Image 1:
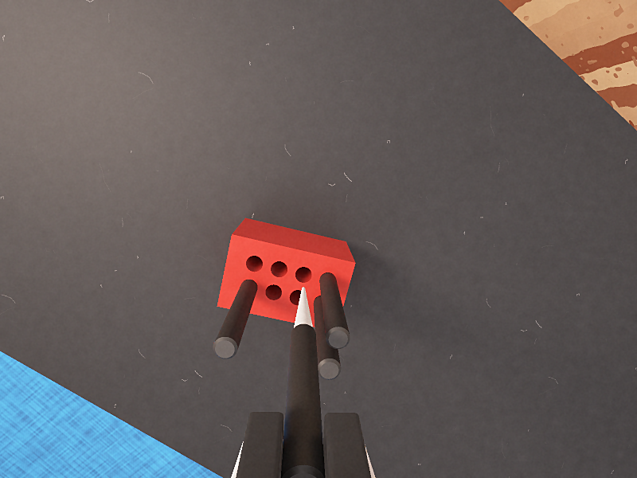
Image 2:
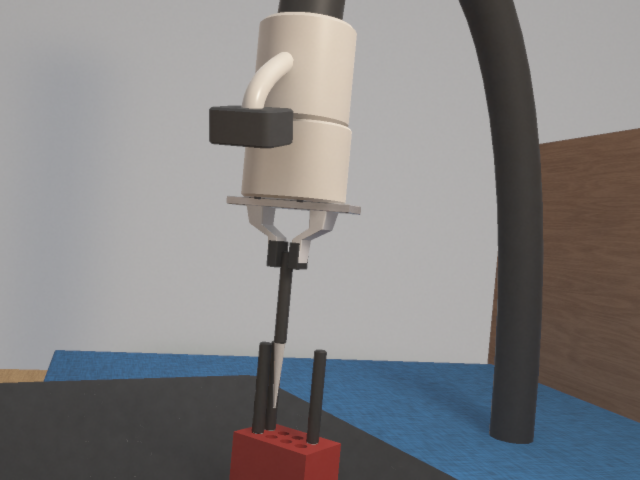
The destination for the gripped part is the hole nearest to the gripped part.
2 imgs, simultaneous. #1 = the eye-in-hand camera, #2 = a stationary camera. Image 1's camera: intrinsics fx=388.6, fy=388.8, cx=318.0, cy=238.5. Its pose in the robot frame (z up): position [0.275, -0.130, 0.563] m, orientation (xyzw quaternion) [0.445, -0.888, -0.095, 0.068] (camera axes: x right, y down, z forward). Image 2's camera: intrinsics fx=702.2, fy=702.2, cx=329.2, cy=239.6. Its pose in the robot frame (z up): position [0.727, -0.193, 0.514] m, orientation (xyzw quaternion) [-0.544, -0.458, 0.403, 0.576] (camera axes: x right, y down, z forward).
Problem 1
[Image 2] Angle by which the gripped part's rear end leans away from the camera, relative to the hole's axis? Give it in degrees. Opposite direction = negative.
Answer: 0
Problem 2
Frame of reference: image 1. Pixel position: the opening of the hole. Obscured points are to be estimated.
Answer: [303, 274]
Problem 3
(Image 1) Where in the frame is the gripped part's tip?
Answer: [303, 288]
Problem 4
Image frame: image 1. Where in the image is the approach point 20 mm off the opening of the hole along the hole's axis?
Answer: [303, 287]
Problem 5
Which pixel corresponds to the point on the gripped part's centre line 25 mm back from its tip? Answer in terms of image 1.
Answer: [303, 309]
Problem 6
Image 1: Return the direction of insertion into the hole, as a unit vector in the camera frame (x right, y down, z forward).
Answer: [-0.04, -0.23, 0.97]
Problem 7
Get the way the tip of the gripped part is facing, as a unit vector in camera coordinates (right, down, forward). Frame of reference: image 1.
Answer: [-0.04, -0.23, 0.97]
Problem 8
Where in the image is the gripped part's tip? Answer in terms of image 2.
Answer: [274, 407]
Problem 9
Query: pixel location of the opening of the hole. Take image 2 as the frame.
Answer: [271, 436]
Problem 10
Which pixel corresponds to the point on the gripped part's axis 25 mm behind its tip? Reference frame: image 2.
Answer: [277, 374]
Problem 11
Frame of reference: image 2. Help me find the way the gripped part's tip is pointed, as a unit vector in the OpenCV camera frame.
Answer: [-0.09, 1.00, 0.01]
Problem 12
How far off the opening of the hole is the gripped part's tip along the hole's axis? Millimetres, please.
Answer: 21.5 mm
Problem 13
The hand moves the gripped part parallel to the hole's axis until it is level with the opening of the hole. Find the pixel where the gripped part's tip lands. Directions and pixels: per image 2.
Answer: [271, 436]
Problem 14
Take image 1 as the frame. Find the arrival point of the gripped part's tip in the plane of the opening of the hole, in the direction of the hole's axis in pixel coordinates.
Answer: [303, 274]
